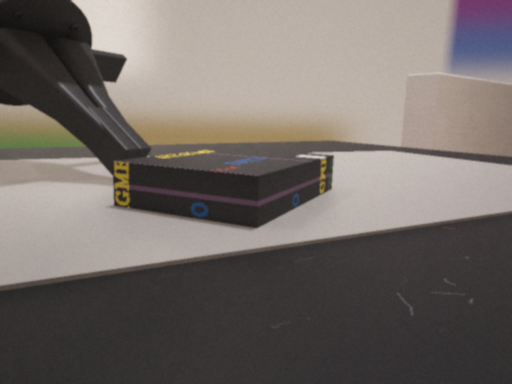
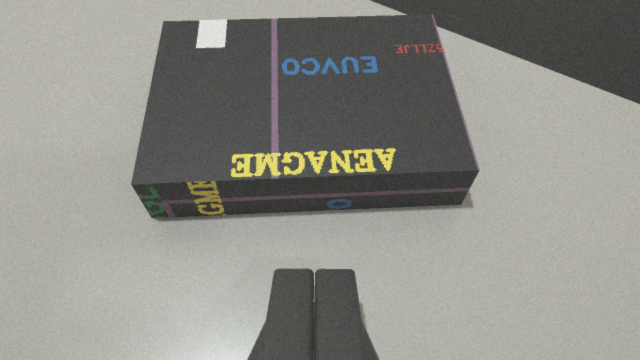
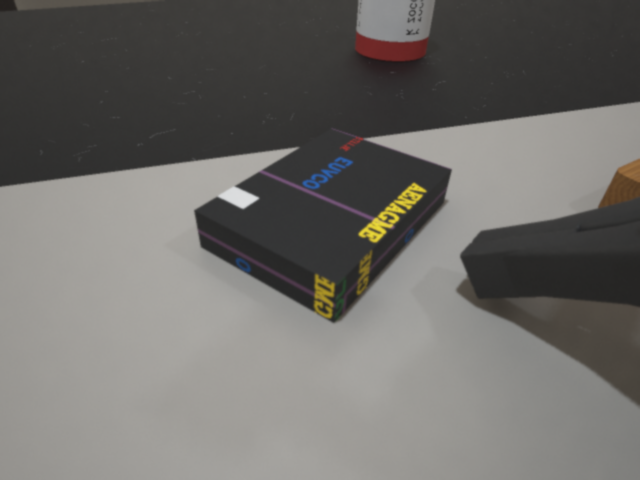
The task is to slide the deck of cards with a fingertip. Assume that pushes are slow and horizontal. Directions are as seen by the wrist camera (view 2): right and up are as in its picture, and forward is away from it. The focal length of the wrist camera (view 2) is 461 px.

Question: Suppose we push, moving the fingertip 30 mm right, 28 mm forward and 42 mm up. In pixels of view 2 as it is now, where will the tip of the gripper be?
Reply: [417, 133]

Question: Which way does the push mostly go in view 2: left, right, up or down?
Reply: up

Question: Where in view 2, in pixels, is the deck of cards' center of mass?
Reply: [303, 107]

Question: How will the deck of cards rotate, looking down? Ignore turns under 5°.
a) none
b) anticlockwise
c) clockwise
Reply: b

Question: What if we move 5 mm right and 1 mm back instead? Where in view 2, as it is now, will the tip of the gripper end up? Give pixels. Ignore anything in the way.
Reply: [333, 302]

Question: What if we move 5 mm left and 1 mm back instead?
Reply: [294, 302]
